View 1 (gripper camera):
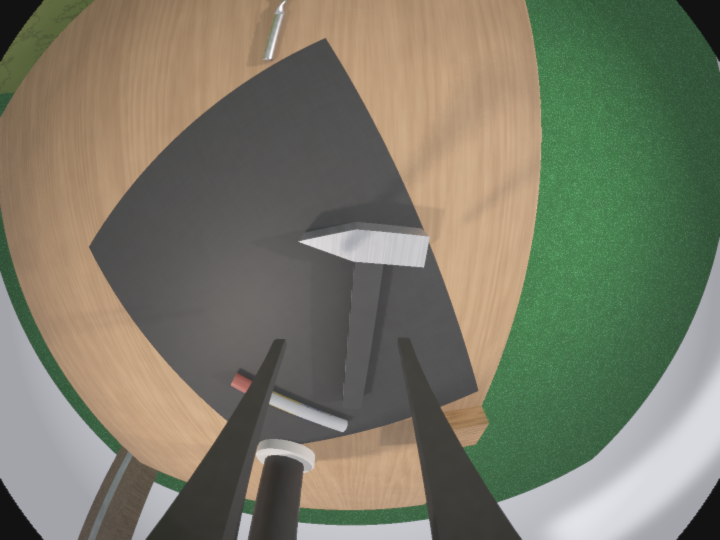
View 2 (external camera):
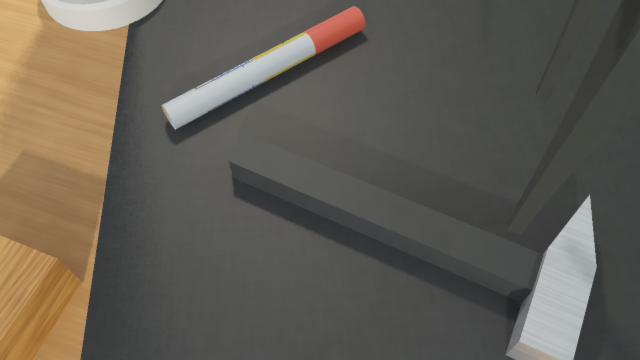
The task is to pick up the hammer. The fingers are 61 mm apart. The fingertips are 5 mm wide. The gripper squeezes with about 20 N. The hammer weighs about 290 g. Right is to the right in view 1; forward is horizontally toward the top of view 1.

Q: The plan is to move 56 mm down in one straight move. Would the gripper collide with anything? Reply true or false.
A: false

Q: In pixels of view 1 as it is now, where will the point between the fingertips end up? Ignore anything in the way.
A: (344, 293)

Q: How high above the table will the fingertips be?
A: 18 mm

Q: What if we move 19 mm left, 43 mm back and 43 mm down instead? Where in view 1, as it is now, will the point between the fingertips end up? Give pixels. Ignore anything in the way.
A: (321, 349)

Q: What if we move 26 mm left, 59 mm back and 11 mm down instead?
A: (309, 394)

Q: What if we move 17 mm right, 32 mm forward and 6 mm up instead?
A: (376, 296)

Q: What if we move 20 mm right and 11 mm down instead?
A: (376, 330)
